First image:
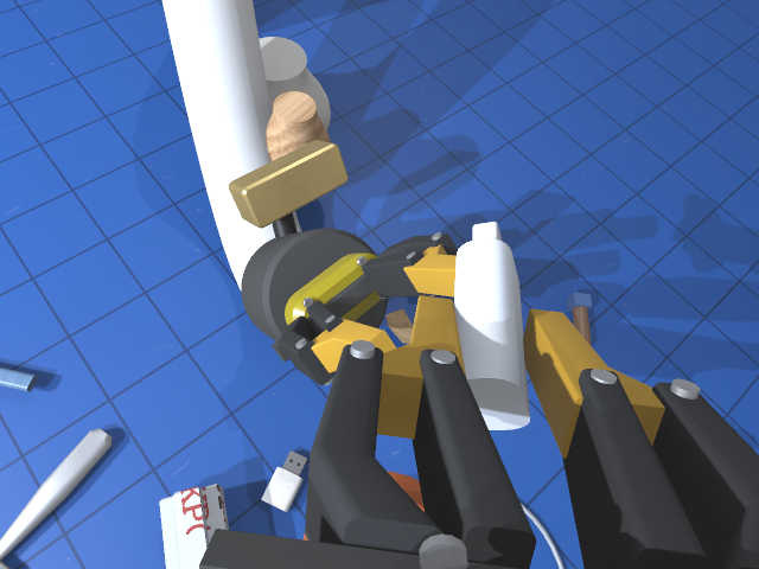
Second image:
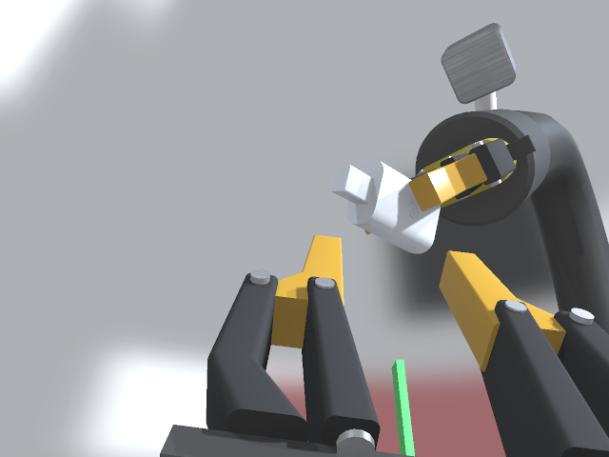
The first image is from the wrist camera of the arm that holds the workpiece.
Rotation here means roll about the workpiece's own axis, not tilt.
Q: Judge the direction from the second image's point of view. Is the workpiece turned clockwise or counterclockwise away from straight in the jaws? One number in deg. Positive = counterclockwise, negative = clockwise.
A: -23
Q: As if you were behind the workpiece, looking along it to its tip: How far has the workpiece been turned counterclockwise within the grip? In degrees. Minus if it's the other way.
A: 23
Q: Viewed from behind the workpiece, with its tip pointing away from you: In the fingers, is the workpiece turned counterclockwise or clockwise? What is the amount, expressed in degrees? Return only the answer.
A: Counterclockwise, 23°
